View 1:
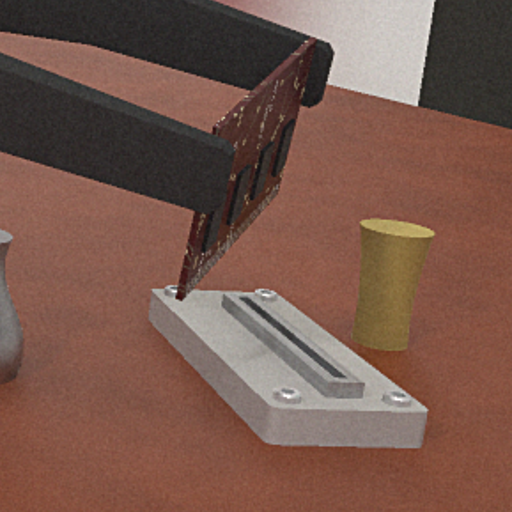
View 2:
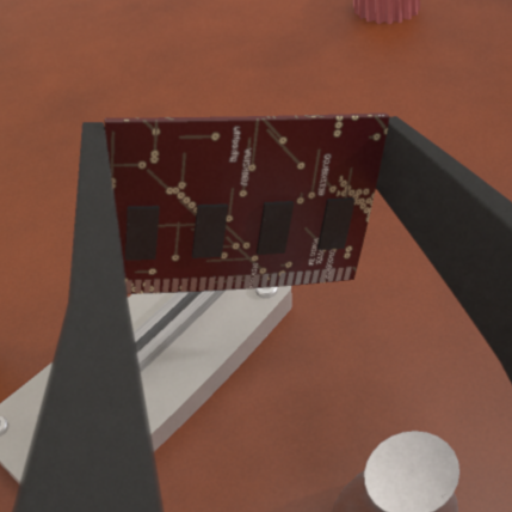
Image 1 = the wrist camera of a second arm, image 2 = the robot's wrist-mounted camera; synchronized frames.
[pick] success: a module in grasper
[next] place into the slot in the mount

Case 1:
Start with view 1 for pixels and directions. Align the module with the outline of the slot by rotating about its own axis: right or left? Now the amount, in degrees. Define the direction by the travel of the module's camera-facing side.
39° right
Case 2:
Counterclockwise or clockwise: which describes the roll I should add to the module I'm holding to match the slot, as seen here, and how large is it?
Counterclockwise, 39°.
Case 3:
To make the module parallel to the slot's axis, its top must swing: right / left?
left
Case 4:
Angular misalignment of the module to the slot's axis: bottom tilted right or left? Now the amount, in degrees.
5° left
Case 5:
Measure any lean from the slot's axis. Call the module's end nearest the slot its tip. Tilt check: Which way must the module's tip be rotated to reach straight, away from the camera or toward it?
The tip must be rotated 17° toward the camera.
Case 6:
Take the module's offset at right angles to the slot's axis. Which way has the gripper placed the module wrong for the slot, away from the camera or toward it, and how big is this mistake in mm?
Toward the camera, 20.4 mm.
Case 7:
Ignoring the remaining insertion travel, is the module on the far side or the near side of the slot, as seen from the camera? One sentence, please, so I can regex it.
It is on the near side.
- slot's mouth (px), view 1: (287, 333)
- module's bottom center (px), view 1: (229, 243)
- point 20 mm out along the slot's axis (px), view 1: (299, 252)
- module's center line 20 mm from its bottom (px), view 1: (248, 165)
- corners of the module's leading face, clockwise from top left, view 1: (270, 193), (276, 196), (183, 300), (176, 297)
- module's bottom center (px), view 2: (232, 288)
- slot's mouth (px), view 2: (142, 342)
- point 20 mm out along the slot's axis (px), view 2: (126, 293)
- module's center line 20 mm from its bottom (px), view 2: (243, 211)
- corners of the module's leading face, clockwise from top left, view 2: (104, 290), (348, 276), (350, 280), (104, 295)
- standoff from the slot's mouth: 24.6 mm
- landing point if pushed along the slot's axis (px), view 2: (240, 351)
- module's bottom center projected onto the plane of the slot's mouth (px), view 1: (215, 348)
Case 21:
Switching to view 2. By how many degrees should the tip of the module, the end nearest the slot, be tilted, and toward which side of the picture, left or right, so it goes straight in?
15° to the right
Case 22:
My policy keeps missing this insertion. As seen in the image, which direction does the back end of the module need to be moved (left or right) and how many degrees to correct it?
Left, 15 degrees
